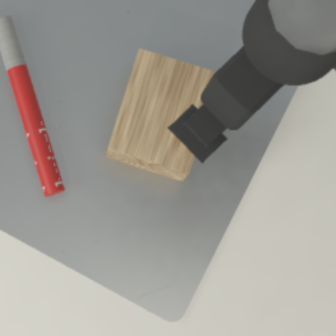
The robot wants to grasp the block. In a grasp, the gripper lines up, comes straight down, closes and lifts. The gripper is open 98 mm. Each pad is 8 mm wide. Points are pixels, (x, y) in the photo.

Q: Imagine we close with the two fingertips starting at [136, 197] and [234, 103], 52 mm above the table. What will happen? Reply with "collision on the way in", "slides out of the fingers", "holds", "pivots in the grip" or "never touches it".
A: never touches it
